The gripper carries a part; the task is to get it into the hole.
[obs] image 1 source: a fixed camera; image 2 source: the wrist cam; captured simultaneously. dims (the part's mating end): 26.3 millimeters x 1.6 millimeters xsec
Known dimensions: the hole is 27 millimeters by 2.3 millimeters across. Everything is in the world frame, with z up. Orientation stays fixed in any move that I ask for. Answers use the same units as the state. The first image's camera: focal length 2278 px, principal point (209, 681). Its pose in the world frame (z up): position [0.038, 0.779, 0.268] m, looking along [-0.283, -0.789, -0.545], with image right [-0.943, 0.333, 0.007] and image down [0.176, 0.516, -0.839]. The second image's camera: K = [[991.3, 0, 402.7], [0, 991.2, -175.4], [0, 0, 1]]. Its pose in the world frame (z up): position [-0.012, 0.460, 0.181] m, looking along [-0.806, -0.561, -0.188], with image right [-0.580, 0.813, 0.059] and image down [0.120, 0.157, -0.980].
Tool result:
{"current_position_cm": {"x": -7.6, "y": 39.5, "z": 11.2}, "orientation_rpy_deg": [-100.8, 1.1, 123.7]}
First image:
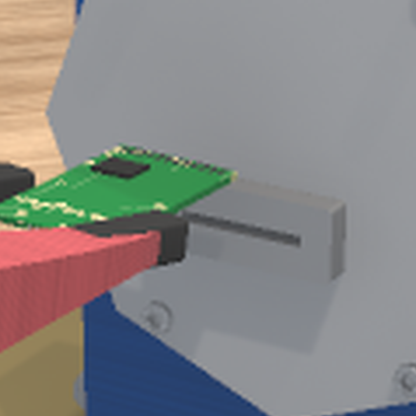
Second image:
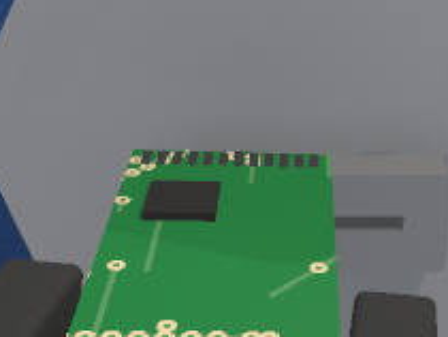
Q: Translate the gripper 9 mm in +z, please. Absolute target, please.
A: {"x": -7.6, "y": 39.5, "z": 12.1}
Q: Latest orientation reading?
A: [-100.8, 1.1, 123.7]
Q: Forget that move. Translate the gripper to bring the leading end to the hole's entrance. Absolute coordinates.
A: {"x": -8.7, "y": 40.0, "z": 9.8}
